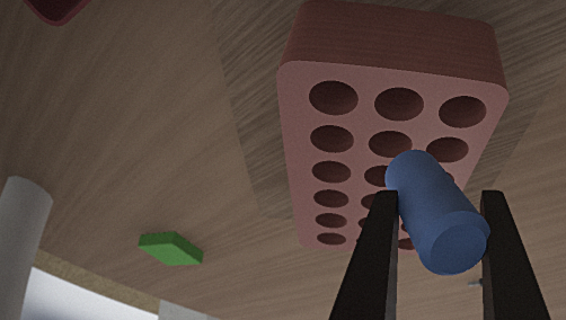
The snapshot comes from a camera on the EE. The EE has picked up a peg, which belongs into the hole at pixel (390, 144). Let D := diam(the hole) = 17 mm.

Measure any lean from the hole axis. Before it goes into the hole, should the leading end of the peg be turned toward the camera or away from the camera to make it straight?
toward
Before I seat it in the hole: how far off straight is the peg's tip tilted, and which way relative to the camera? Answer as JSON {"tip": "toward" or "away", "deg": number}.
{"tip": "away", "deg": 33}
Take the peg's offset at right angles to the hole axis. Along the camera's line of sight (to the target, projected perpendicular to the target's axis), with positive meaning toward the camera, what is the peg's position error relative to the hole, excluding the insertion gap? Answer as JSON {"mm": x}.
{"mm": 25}
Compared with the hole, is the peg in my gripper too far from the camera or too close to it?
It's too close to the camera.
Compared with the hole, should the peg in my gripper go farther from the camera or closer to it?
It should go farther from the camera.
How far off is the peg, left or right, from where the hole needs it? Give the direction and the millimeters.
7 mm right
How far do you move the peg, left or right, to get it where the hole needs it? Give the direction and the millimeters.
7 mm left
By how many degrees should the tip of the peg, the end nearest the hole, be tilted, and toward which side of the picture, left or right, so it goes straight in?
13° to the right
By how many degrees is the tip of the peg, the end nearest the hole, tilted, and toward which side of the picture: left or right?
13° to the left
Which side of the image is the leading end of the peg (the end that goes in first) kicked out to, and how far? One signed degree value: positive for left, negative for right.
13°
